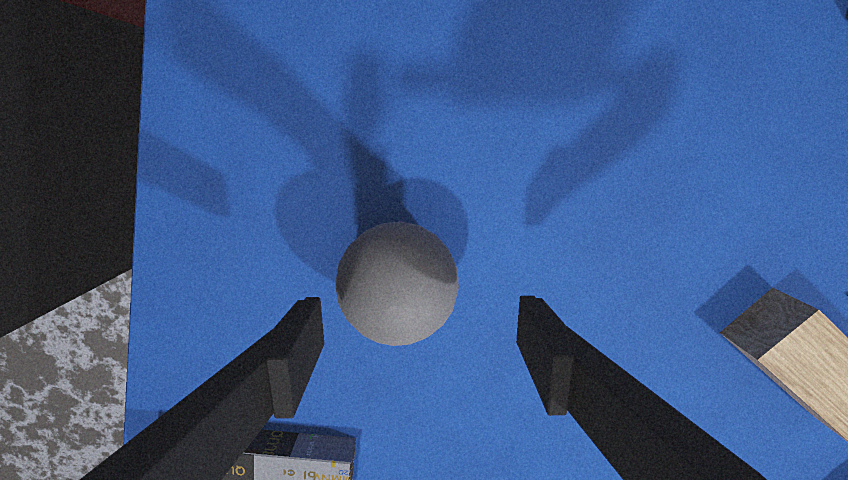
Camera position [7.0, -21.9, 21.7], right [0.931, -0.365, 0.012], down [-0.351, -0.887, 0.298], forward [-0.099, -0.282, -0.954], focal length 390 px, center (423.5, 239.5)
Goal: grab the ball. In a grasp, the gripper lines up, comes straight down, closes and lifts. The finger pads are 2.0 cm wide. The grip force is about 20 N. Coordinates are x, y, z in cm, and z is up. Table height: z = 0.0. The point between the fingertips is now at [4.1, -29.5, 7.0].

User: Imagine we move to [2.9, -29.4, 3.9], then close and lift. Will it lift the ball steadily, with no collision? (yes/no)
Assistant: yes
